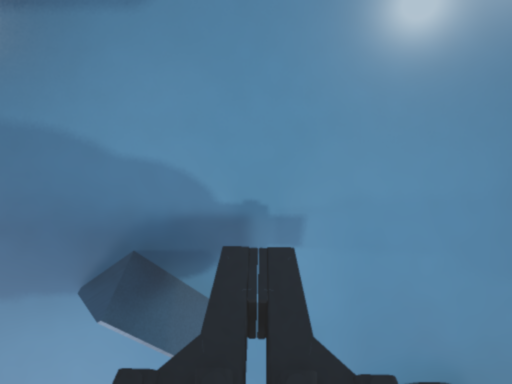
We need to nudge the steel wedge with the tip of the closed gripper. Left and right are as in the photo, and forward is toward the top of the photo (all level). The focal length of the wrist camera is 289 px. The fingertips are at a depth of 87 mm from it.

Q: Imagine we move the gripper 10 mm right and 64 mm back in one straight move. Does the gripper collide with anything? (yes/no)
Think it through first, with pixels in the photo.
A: Path of the gripper's tip: (258, 267) to (281, 362)
Height above the table: 16 mm to 16 mm
Nothing is in the way.
Answer: no
